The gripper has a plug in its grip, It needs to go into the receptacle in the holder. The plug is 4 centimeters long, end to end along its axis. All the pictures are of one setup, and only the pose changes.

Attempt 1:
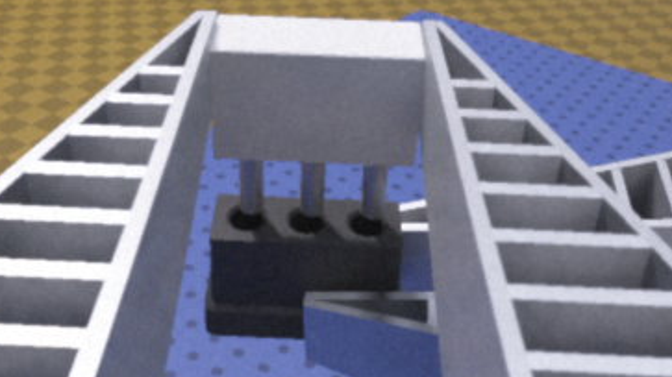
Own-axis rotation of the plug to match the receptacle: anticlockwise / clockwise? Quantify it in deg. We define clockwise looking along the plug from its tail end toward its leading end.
0°
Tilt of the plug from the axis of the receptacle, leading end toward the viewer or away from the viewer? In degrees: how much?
0°
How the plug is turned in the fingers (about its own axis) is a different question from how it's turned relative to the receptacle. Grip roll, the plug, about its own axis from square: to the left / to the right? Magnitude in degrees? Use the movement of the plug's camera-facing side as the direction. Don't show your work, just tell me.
0°

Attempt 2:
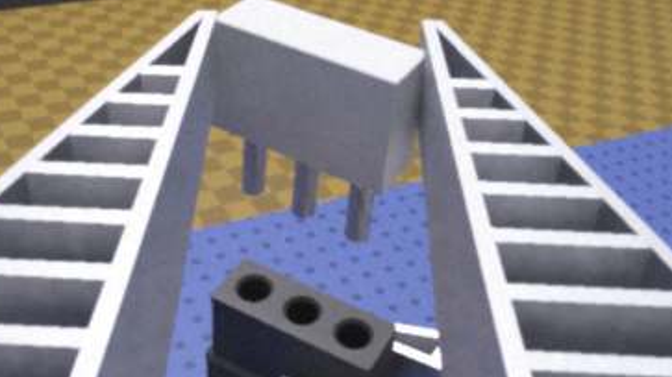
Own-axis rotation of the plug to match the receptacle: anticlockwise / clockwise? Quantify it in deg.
1° anticlockwise
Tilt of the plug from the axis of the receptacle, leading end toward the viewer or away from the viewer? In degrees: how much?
1° toward
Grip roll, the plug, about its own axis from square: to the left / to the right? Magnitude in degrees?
29° left

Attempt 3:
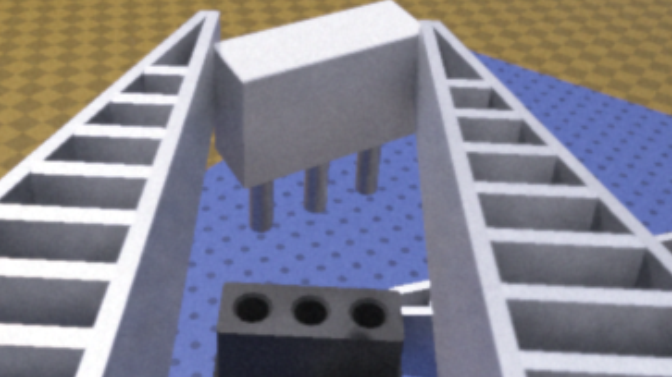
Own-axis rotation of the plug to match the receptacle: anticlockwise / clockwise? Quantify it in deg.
30° clockwise
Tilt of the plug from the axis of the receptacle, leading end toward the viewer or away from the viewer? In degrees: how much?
1° away
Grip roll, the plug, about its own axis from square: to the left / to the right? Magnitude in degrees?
30° right

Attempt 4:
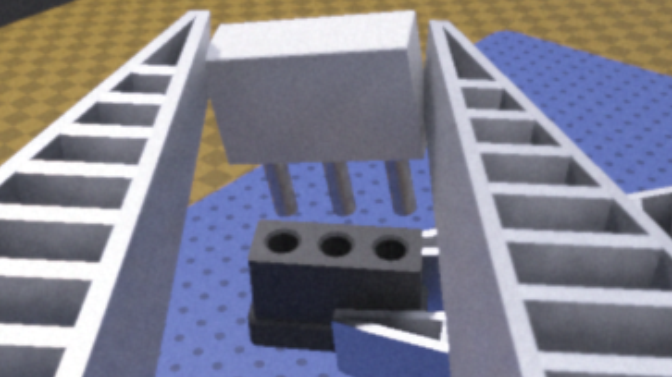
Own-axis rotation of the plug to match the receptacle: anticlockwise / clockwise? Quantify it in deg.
4° anticlockwise
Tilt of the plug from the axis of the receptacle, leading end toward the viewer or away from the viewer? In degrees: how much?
1° toward
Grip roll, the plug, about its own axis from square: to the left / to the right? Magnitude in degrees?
10° left

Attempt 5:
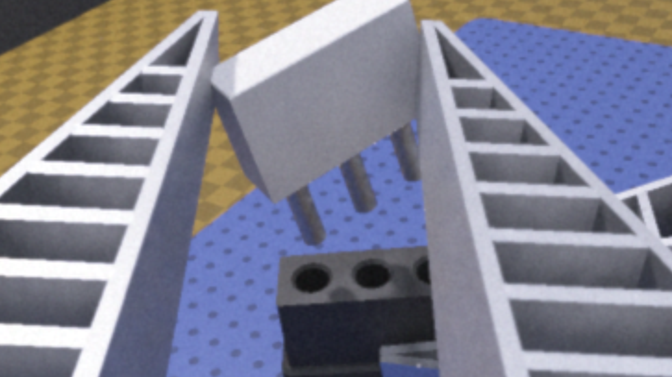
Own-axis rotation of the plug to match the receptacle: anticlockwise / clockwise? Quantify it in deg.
31° clockwise
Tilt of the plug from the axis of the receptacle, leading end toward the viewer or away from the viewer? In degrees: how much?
1° toward
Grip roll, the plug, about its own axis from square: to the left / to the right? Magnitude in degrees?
31° right

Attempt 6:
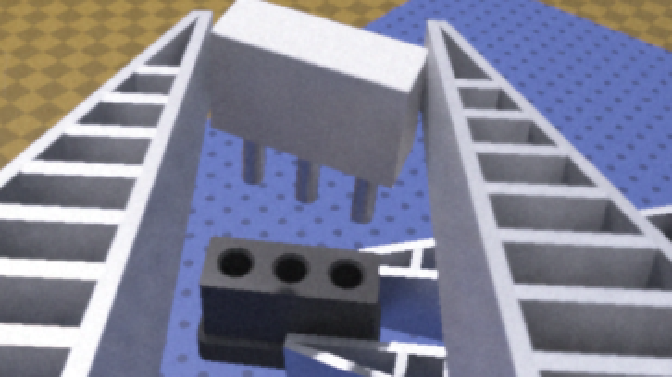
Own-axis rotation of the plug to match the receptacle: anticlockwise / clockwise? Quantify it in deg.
16° anticlockwise
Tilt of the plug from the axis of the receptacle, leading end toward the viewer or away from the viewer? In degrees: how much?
0°
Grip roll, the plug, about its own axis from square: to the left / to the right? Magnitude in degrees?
21° left

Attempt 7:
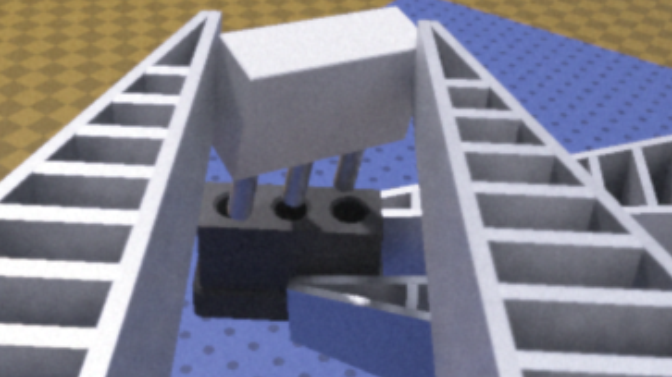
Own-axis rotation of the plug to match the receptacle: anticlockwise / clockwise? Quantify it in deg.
31° clockwise
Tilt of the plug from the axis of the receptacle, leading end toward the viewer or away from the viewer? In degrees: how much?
4° away
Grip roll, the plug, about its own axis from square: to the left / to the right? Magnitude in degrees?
30° right

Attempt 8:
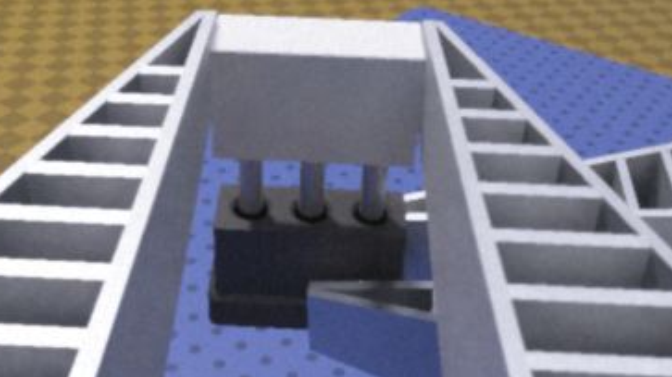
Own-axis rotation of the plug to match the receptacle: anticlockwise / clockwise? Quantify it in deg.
0°
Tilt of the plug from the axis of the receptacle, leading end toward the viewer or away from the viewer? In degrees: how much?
0°
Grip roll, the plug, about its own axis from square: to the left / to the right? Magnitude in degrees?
0°
